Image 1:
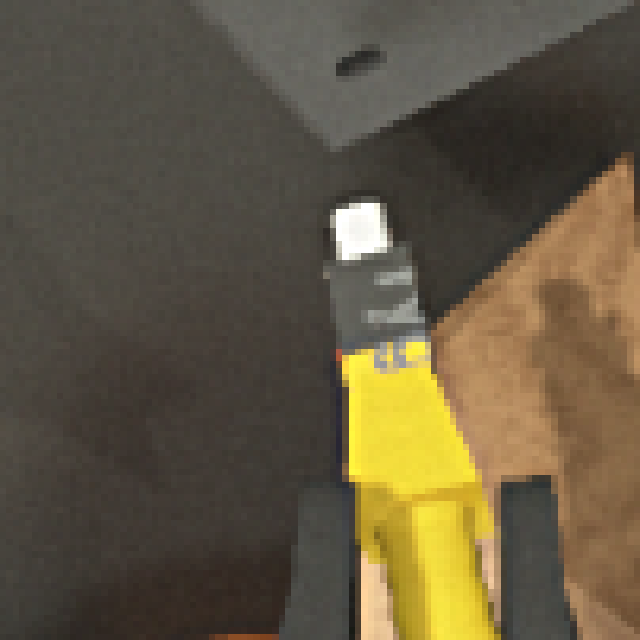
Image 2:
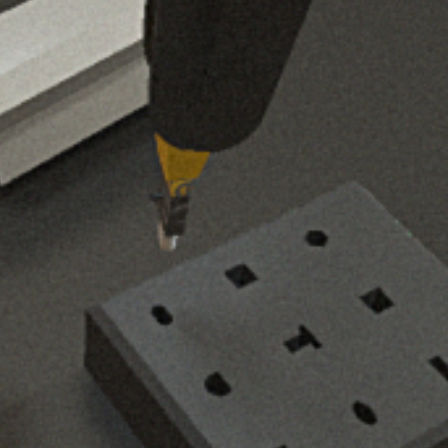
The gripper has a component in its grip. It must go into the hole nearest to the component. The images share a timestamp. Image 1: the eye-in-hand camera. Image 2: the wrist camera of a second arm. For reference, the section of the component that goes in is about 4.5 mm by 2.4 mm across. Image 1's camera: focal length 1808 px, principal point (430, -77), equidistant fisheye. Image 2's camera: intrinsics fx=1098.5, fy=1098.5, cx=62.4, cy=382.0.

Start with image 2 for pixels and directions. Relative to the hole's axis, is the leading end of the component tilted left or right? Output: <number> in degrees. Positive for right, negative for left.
-1
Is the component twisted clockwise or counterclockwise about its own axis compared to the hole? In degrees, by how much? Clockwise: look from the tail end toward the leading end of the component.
Hard to tell from this view: probably between 30° clockwise and 2° counterclockwise. A closer look or another angle would help.
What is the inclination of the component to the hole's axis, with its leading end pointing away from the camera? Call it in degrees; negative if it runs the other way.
5
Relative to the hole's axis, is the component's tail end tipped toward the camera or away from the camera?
Toward
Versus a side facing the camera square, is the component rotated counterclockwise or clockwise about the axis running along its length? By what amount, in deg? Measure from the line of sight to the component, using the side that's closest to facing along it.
Can't tell exactly from this view: somewhere between 14° counterclockwise and 46° counterclockwise. I'd look again from closer, or from another side.
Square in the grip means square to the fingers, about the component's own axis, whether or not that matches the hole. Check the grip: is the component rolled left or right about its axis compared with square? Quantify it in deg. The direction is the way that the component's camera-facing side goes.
Hard to tell from this view: somewhere between 8° left and 24° right. I'd look again from closer, or from another side.
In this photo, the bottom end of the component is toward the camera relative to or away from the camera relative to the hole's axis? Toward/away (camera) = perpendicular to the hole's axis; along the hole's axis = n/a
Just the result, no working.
Away
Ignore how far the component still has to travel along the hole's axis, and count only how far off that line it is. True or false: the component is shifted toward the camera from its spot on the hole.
False
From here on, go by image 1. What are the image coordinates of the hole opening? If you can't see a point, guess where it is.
(359, 63)
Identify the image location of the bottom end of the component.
(358, 214)
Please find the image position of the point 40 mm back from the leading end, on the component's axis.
(439, 600)
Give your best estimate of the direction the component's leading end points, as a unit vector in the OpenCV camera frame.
[-0.17, -0.59, 0.79]
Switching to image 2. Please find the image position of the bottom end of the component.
(166, 240)
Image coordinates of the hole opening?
(161, 315)
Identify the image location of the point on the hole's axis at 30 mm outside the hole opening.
(174, 200)
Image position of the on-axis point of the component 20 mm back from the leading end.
(177, 162)
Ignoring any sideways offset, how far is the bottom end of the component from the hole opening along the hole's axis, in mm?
19 mm
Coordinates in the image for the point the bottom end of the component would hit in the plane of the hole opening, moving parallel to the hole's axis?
(158, 310)
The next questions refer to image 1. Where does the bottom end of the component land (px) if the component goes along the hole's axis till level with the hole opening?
(347, 68)
